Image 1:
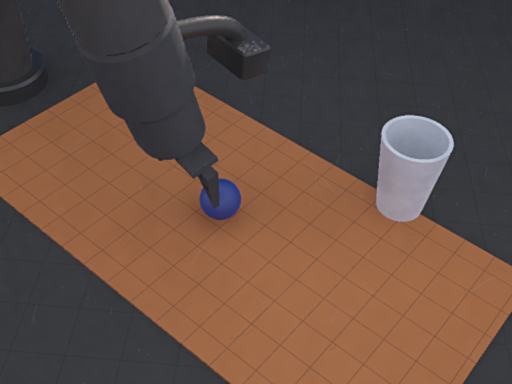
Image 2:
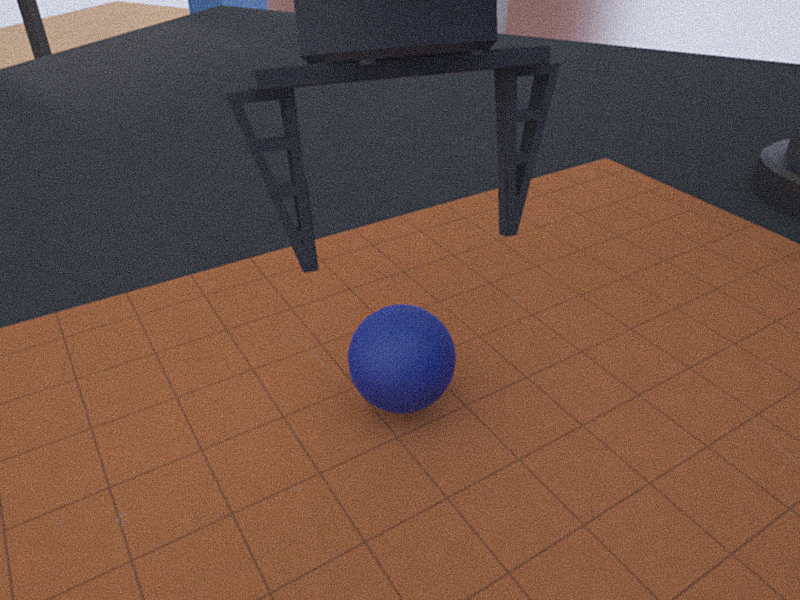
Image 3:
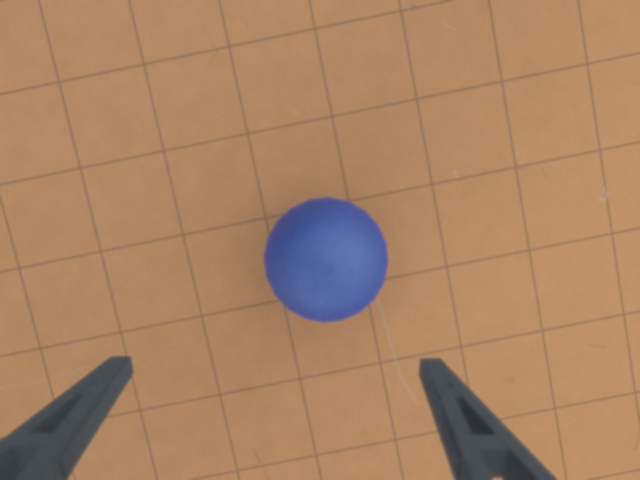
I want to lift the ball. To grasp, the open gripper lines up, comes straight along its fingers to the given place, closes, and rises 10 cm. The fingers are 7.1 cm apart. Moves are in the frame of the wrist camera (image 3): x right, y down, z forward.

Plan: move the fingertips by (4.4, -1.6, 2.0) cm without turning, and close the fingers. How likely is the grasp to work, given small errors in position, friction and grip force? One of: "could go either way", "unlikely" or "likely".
unlikely

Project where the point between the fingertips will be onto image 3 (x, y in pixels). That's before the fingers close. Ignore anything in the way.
(432, 290)

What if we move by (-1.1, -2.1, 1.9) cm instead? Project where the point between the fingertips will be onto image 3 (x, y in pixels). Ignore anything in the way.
(245, 274)

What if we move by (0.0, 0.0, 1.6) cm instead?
(281, 349)
